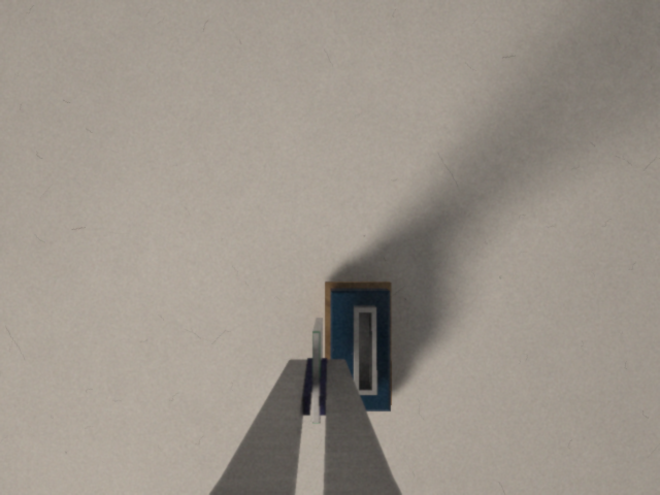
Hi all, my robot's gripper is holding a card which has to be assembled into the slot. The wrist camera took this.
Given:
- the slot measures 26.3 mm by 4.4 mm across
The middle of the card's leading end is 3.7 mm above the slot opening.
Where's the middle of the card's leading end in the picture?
(319, 353)
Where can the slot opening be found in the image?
(365, 351)
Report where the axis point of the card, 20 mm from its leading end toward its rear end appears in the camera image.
(317, 367)
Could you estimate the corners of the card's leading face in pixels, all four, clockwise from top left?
(316, 317), (322, 317), (322, 390), (316, 390)
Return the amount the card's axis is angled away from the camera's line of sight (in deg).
11.3
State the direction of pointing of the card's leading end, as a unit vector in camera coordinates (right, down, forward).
[0.00, 0.02, 1.00]
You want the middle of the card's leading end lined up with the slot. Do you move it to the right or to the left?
right
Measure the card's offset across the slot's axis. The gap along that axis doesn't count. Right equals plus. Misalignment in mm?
-15.5 mm
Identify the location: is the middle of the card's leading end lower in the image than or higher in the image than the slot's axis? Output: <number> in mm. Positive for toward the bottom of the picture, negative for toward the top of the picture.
+0.2
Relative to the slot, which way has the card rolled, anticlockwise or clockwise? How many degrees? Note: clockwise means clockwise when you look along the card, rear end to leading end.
0.0°
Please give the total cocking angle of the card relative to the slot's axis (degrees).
0.0
